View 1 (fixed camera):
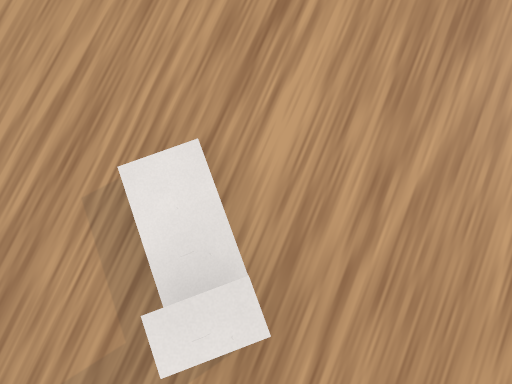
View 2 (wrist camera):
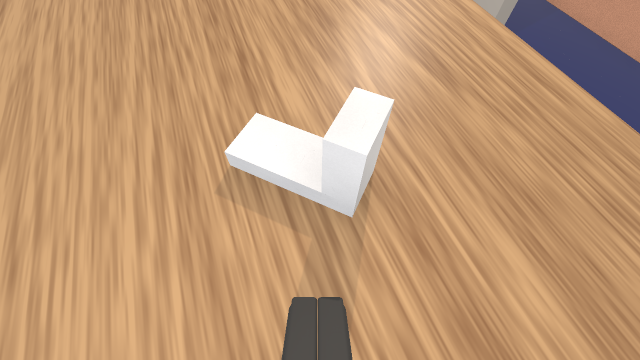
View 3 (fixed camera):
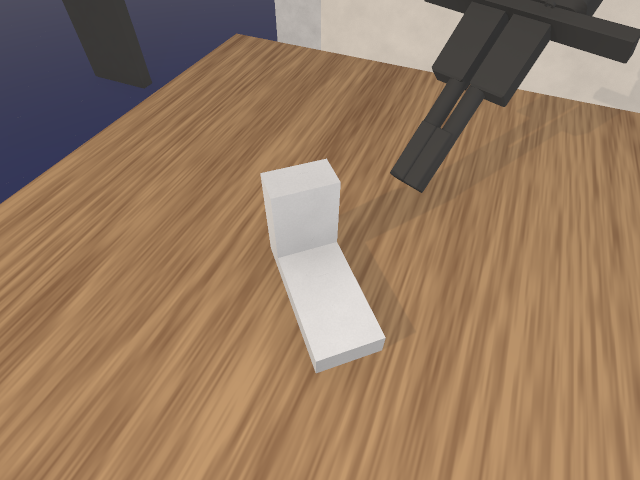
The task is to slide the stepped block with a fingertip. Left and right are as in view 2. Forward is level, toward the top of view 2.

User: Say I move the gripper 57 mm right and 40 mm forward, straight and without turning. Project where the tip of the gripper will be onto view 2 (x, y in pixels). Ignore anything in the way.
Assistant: (444, 215)

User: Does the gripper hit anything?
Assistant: No.

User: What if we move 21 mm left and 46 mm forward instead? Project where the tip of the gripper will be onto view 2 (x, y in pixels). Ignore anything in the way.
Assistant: (272, 203)

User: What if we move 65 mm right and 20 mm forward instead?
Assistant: (474, 259)
